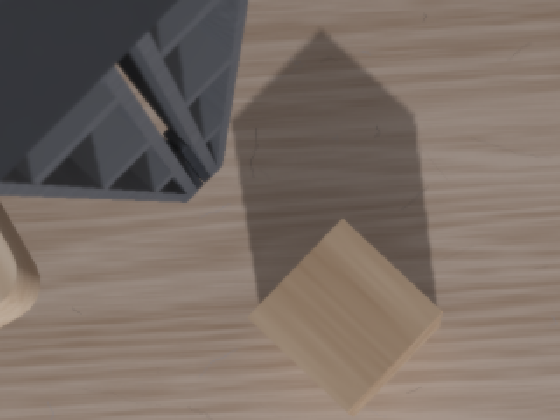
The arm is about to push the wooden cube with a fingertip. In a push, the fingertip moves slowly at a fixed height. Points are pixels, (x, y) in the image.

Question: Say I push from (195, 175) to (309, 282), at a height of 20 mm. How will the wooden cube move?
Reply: It slides along with almost no turn.
